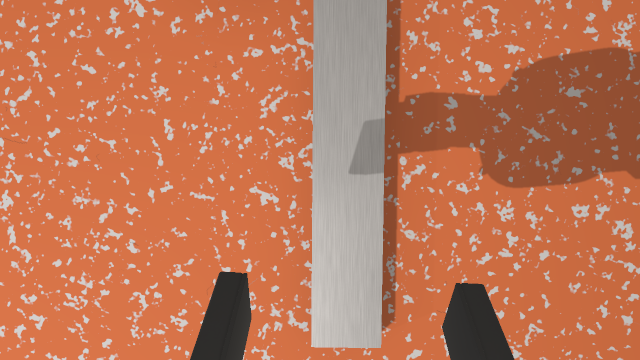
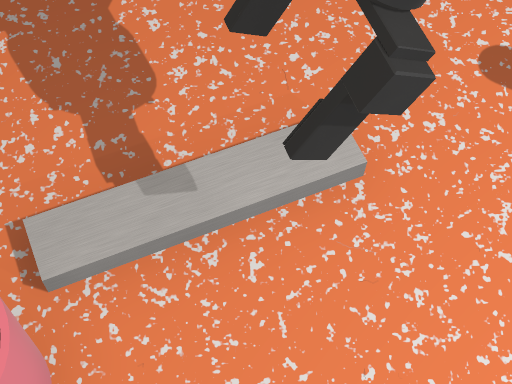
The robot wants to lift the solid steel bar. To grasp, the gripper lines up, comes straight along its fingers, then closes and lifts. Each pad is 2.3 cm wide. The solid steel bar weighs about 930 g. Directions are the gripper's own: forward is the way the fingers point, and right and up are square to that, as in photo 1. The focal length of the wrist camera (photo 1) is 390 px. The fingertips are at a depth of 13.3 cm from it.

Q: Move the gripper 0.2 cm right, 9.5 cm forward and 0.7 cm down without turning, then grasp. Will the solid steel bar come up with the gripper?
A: Yes.

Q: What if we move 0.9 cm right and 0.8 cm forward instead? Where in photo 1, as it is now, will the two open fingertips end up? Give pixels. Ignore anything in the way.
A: (279, 279) and (468, 288)

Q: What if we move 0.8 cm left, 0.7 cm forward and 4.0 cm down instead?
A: (240, 347) and (405, 355)

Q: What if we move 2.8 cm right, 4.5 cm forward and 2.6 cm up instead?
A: (334, 167) and (504, 174)

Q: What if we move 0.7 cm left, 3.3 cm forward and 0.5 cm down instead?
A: (247, 241) and (409, 248)
